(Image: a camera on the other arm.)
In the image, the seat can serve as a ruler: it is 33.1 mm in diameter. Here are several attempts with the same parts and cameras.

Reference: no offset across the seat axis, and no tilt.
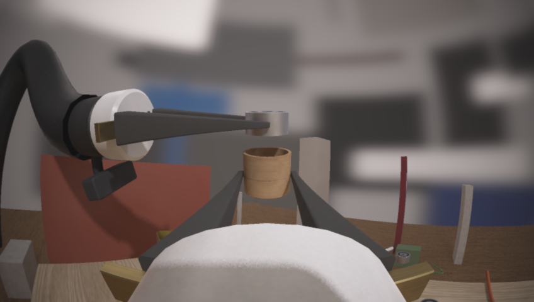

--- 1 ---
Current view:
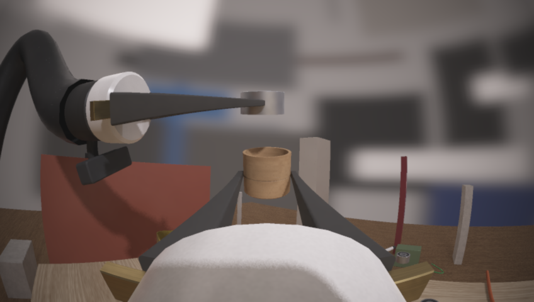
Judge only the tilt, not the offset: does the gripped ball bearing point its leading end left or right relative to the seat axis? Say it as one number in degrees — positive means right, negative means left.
0
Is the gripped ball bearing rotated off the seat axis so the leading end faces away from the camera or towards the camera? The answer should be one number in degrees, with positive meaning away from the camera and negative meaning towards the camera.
0
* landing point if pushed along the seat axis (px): [262, 151]

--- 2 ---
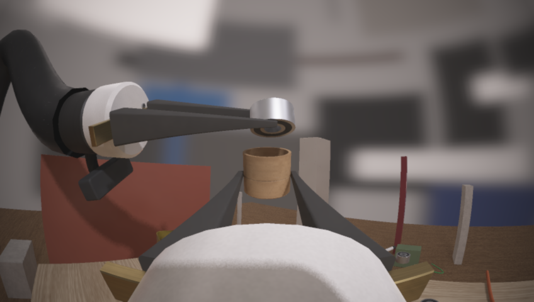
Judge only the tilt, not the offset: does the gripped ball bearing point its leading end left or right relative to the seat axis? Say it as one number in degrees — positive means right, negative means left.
3
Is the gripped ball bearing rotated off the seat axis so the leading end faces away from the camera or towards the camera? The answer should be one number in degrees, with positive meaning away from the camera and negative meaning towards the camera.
-31
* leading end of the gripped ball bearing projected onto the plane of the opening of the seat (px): [272, 154]

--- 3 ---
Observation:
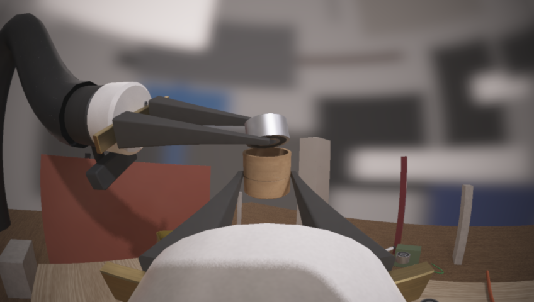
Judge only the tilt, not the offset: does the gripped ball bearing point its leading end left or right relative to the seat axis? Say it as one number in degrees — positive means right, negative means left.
7
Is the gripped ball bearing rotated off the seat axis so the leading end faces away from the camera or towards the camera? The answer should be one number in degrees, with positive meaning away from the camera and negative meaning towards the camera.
-28
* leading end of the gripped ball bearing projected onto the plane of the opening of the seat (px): [268, 152]

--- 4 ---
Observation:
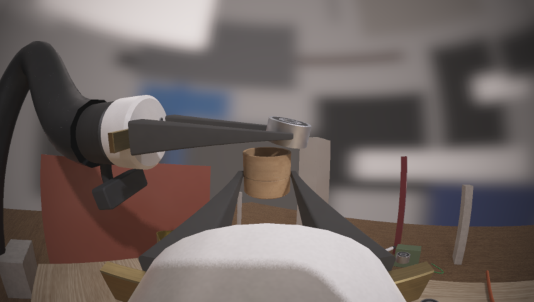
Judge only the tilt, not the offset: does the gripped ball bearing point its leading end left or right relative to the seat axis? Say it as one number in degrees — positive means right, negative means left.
-11
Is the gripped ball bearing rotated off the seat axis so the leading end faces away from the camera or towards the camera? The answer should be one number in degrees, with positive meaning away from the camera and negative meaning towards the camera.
3
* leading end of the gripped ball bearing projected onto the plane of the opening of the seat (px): [285, 152]

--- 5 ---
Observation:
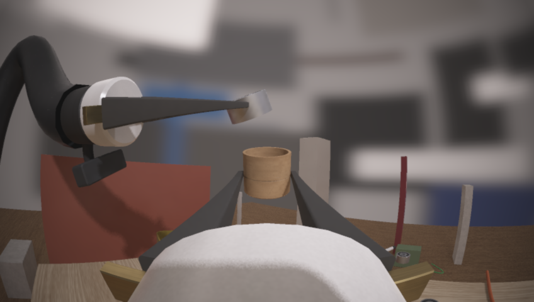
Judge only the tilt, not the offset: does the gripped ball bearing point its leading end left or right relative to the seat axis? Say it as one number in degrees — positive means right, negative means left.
19
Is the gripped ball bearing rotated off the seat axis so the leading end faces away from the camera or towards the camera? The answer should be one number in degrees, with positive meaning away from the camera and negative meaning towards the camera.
4
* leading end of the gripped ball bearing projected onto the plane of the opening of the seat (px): [252, 151]
